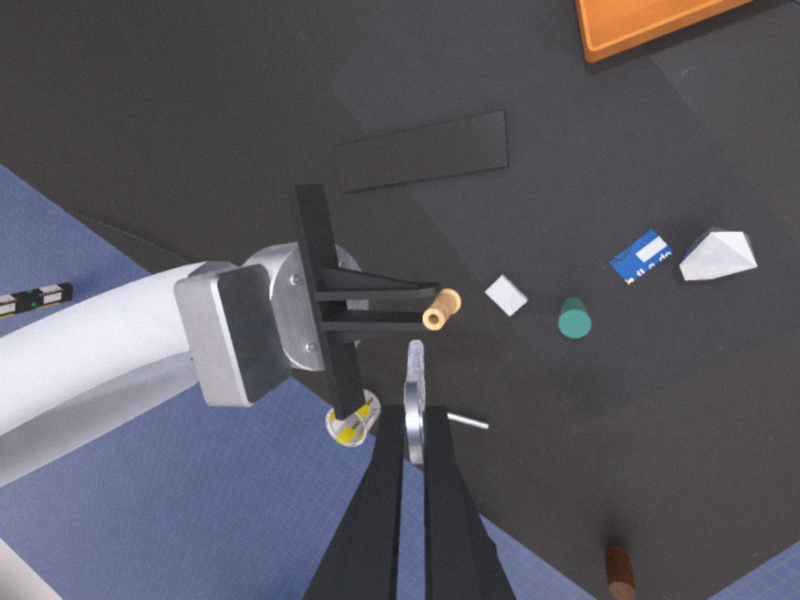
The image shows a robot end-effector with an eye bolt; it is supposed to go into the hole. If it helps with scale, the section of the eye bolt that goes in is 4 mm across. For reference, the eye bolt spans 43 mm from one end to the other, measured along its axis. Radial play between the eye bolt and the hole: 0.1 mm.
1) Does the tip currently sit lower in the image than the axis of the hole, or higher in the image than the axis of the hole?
Higher

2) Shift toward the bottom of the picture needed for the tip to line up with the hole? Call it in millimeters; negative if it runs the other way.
5.9

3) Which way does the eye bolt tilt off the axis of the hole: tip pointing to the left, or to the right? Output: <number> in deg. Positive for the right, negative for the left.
-16

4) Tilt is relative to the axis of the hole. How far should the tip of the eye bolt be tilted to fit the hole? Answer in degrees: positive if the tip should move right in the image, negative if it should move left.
+16°
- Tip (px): (416, 345)
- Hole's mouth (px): (433, 319)
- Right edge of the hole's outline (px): (439, 320)
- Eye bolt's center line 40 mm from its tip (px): (414, 435)
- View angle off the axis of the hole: 24°
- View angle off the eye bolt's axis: 23°
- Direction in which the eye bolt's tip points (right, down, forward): [0.05, -0.28, 0.96]

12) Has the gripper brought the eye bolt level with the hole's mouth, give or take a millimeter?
No
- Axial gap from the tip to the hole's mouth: 39.1 mm
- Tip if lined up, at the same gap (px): (398, 363)
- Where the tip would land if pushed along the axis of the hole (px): (447, 305)
